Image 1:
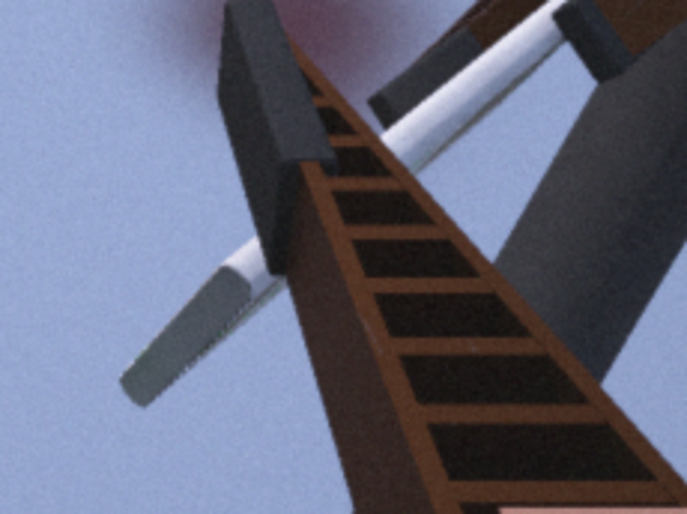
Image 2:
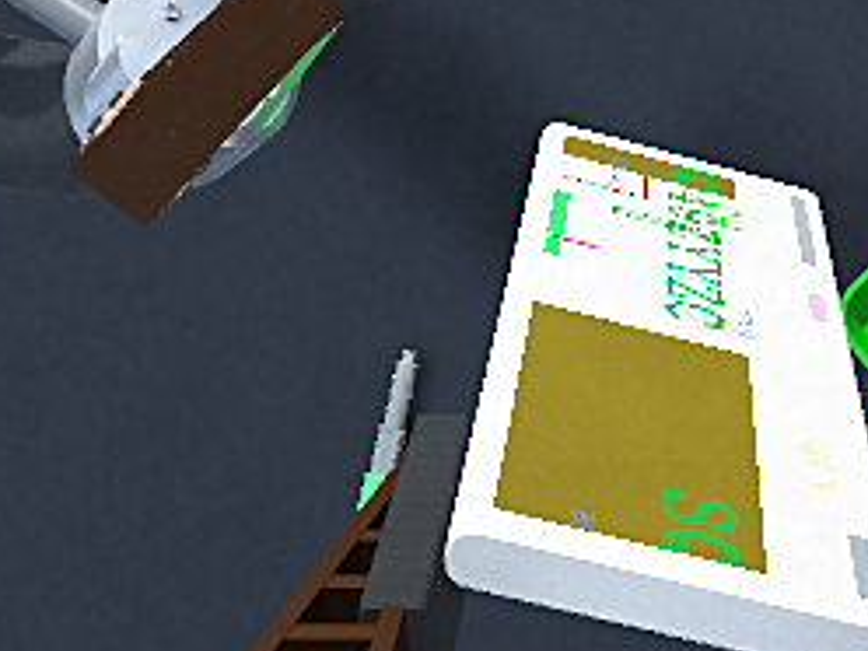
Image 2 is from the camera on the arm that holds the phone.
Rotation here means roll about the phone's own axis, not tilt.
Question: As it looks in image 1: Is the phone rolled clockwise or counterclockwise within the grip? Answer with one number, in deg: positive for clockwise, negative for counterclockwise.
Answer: -16
